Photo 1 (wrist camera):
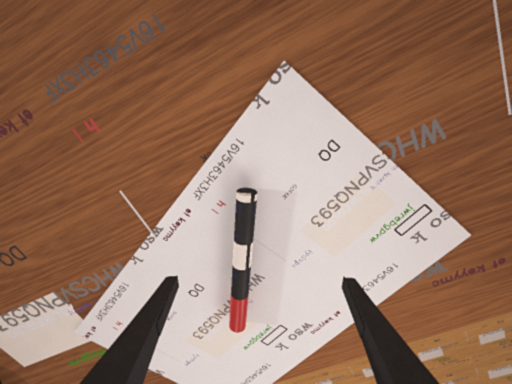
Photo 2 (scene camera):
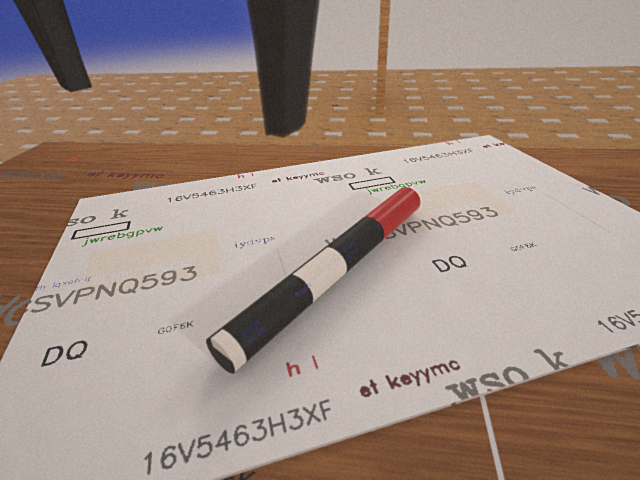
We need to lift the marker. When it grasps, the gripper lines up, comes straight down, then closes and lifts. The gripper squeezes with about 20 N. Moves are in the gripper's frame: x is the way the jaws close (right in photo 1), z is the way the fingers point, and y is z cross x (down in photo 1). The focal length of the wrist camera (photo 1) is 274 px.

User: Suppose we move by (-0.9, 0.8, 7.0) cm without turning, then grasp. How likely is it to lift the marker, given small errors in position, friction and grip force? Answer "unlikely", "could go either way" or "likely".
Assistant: unlikely

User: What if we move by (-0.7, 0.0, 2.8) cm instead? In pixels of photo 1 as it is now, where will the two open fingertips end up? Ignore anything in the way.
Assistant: (179, 247) and (316, 247)

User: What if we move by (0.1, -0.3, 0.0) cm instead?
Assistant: (180, 276) and (345, 277)

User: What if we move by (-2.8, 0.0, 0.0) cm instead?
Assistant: (121, 280) and (284, 281)

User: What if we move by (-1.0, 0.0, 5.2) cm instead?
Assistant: (184, 225) and (305, 226)

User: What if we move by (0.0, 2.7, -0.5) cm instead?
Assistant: (182, 328) and (338, 330)

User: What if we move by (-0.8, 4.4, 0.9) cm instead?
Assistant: (178, 329) and (315, 331)

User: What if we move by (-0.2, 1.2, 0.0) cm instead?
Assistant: (178, 299) and (335, 300)
